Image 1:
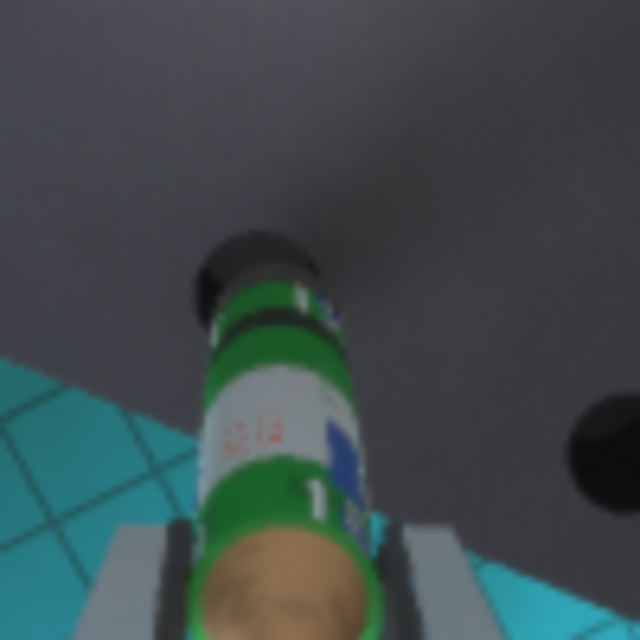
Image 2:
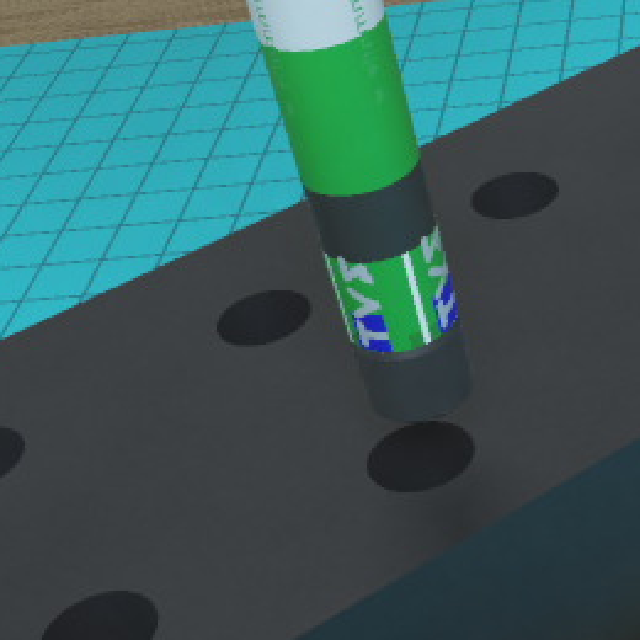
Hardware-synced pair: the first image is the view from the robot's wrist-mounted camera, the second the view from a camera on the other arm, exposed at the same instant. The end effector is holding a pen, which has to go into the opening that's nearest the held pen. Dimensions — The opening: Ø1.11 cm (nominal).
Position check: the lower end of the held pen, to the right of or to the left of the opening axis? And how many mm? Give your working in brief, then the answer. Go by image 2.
Leading end at (423, 395), opening at (420, 456)
Gap along the axis ≈ 6.9 mm
Pushed straight in, it lands at (437, 449)
Its miss has a component of 18.3 px right
Scale that way ≈ 9.92 px/mm
Offset = 18.3 / 9.92 = 1.8 mm
=> Right, 1.8 mm
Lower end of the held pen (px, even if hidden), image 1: (277, 323)
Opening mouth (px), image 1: (258, 294)
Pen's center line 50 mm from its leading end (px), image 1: (281, 485)
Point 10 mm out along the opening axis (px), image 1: (258, 318)
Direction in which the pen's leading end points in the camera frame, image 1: [0.02, -0.28, 0.96]
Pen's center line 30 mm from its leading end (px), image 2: (347, 120)
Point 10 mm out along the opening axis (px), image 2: (398, 377)
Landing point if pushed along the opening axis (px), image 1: (276, 306)
